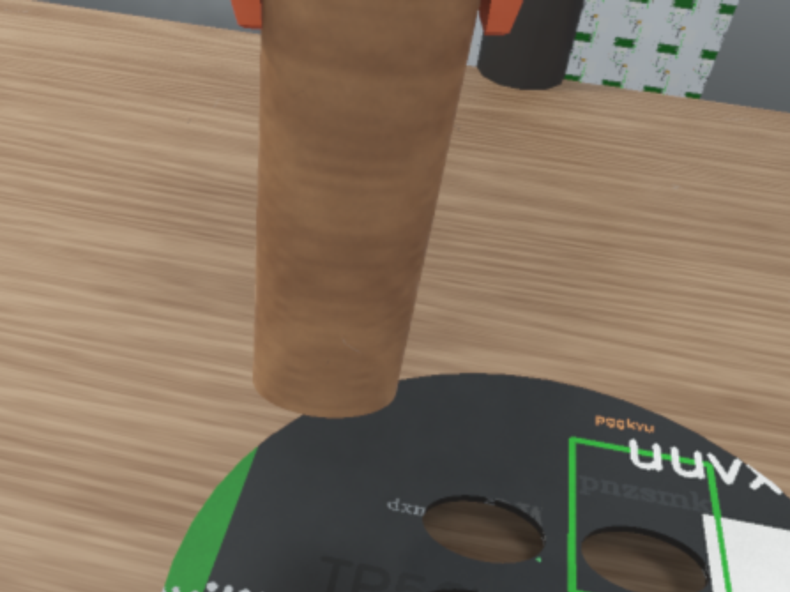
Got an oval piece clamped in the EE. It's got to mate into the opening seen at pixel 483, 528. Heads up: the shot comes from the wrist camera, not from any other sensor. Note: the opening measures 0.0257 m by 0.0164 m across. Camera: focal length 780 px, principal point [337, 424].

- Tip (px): [324, 384]
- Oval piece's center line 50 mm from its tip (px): [357, 106]
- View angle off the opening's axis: 37.6°
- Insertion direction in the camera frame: [-0.05, 0.68, 0.73]
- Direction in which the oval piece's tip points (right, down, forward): [-0.10, 0.67, 0.73]
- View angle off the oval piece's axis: 45.6°
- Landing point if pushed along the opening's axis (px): [317, 506]
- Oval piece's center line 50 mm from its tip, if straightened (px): [341, 104]
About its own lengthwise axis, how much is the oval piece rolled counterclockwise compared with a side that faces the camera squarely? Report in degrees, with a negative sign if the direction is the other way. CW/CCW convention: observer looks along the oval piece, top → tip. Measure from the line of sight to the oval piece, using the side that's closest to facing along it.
3.5
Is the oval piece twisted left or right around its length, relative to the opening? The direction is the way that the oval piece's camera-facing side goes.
Right
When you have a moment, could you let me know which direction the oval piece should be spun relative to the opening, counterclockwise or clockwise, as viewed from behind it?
Clockwise
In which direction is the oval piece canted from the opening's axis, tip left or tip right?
Left
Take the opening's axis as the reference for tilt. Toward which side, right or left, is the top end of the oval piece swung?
right
